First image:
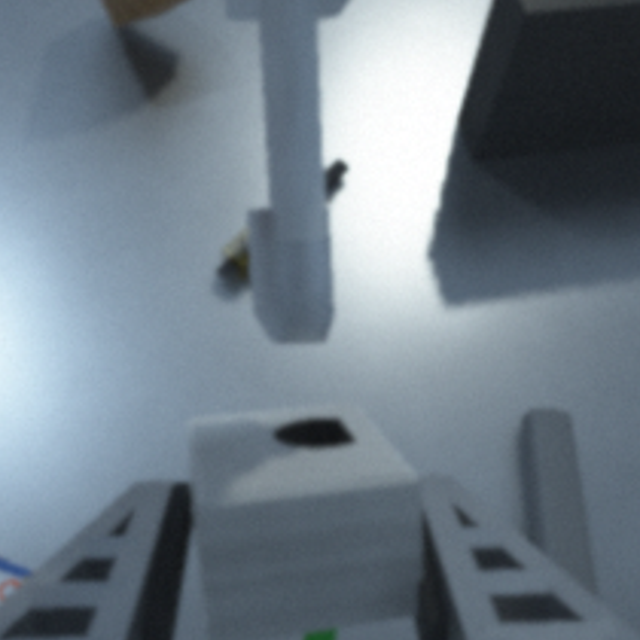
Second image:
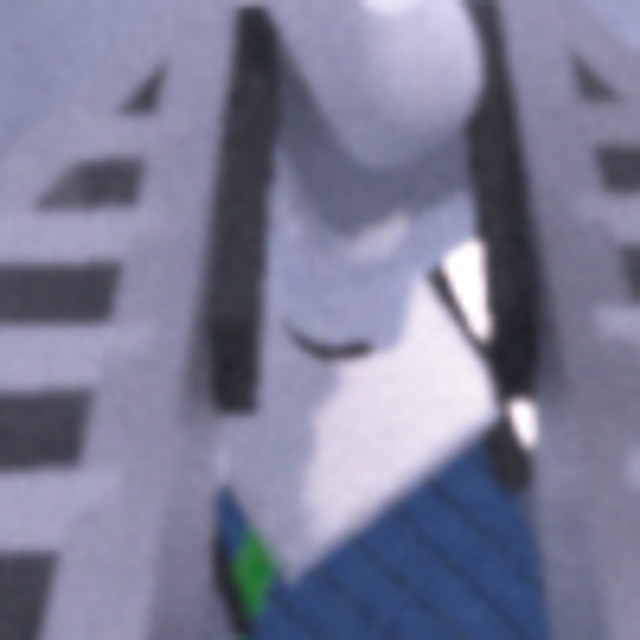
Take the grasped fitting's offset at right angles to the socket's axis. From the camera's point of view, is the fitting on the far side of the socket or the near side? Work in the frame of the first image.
The near side

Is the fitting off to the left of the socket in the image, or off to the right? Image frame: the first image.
It's off to the left.
